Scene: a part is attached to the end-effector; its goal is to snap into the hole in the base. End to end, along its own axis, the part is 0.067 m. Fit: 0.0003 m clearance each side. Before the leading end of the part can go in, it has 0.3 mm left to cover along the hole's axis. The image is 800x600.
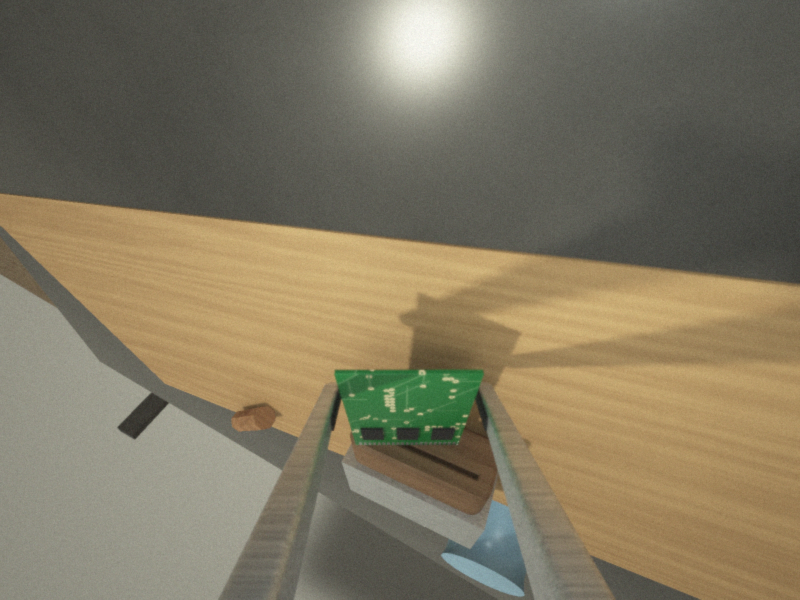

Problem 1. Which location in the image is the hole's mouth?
[427, 454]

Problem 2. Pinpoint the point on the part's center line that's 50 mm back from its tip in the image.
[408, 395]

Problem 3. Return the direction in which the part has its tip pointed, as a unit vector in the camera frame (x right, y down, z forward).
[0.01, 0.62, 0.79]

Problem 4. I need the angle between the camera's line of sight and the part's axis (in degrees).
17 deg

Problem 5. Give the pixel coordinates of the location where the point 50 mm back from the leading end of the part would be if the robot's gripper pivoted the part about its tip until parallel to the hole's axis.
[408, 385]

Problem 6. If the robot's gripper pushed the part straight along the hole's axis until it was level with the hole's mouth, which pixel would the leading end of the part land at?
[406, 443]

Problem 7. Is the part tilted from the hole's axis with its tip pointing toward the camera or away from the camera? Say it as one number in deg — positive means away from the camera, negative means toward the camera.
4

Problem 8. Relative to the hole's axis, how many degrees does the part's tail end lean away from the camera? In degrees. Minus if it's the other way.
-4

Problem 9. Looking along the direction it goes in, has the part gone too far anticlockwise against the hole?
Yes

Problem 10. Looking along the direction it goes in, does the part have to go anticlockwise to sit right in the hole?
No

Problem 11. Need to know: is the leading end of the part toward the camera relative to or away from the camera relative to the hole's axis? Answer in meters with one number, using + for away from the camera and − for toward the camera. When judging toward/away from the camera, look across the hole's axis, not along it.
0.0037
